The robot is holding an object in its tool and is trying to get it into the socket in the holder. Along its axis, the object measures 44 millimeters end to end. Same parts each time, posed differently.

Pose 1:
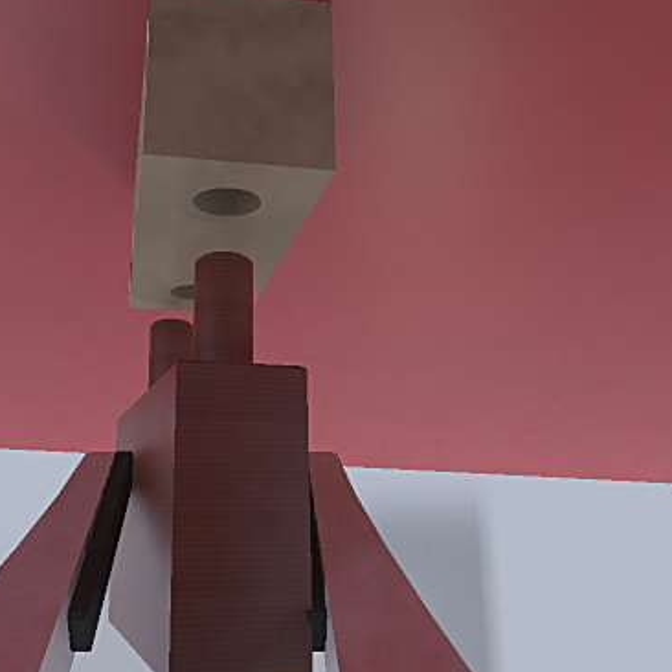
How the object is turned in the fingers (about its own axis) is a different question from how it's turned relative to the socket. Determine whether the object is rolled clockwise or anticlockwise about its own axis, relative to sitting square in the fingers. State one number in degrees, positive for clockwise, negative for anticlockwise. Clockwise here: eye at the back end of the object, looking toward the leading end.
16
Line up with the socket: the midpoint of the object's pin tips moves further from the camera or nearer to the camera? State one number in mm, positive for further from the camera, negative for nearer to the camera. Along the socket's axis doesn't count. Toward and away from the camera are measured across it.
-7.7
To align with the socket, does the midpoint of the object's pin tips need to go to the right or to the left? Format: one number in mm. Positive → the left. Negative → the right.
-1.7
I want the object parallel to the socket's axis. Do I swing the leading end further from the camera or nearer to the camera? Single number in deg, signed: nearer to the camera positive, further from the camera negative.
-2
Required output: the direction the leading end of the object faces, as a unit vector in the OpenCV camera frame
[0.00, -0.97, 0.26]

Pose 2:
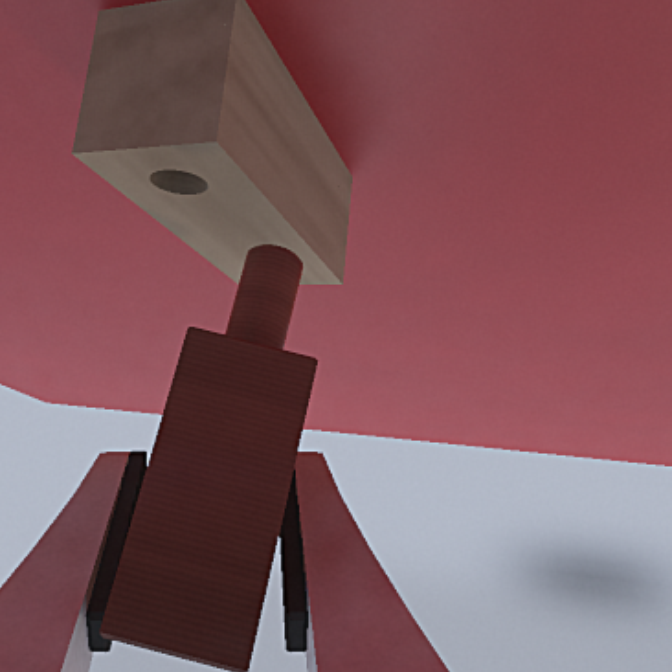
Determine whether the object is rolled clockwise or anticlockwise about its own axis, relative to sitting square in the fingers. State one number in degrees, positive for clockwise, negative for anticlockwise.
4
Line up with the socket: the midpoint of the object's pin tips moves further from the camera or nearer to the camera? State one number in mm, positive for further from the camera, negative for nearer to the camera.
1.0
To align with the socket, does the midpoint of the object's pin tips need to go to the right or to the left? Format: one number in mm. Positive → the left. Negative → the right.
6.1
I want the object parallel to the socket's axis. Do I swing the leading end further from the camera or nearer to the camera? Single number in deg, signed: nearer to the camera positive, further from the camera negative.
6
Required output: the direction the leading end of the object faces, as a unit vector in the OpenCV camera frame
[0.24, -0.91, 0.34]

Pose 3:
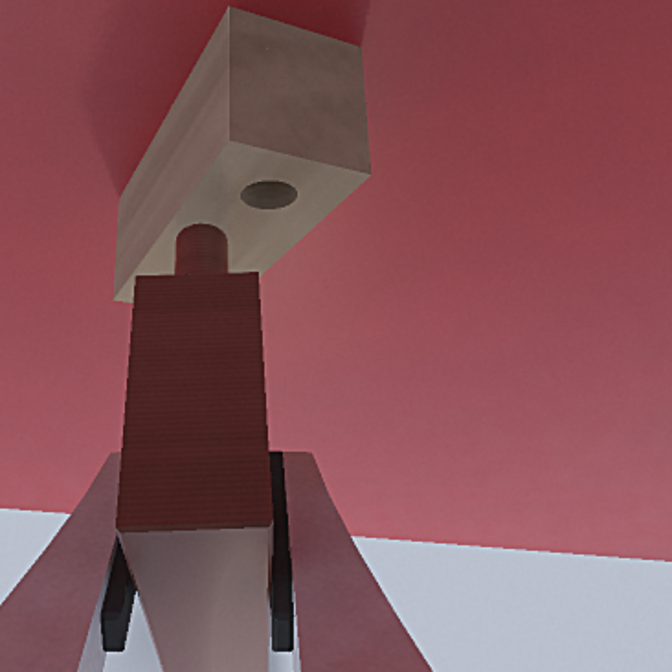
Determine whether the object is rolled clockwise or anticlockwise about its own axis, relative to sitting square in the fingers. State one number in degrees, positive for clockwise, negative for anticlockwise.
0
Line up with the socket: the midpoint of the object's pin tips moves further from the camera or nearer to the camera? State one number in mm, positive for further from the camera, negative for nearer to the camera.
-4.8
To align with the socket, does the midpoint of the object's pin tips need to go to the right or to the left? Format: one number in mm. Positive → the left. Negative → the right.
-1.9
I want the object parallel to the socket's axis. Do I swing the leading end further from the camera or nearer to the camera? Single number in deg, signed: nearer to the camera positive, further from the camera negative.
18
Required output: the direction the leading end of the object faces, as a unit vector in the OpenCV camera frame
[-0.04, -0.76, 0.65]
